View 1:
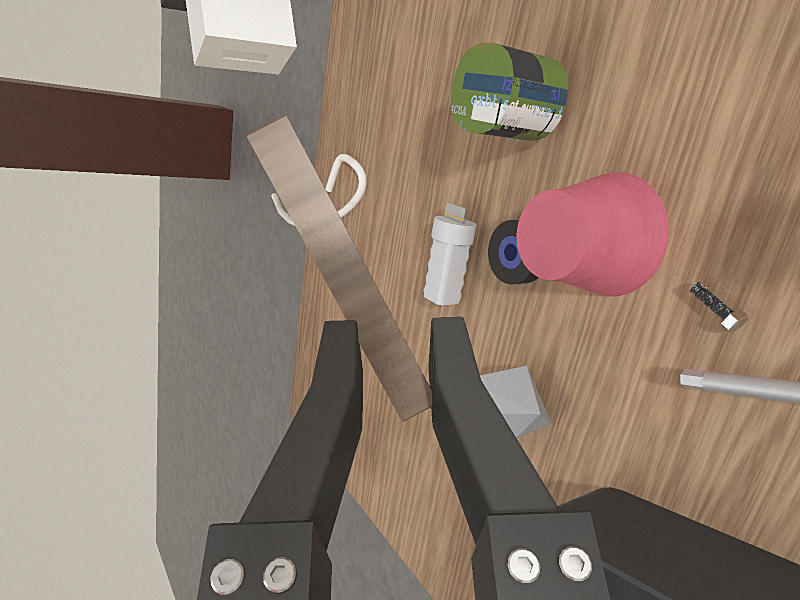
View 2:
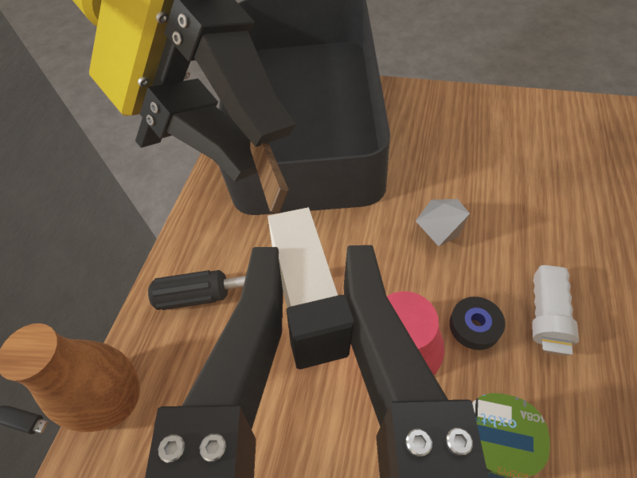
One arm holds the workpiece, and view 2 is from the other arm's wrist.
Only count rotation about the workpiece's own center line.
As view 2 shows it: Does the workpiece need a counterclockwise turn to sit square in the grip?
No
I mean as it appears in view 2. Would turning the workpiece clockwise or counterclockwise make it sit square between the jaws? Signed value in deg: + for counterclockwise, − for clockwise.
-4
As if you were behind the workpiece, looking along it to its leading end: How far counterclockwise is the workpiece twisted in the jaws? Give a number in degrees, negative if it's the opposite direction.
-4
